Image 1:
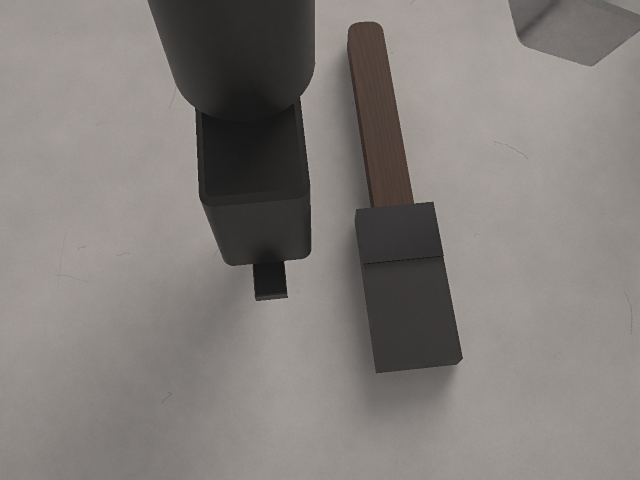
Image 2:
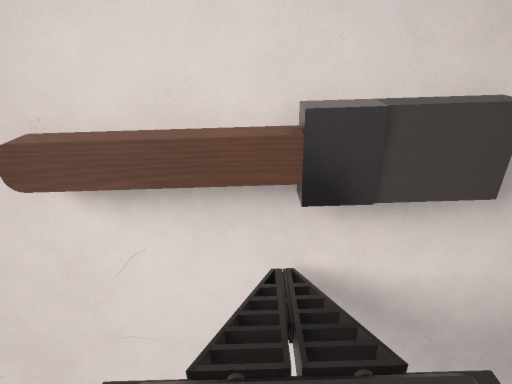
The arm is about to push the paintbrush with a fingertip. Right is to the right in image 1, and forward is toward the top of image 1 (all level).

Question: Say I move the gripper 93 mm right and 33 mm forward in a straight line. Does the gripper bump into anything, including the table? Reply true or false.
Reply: true
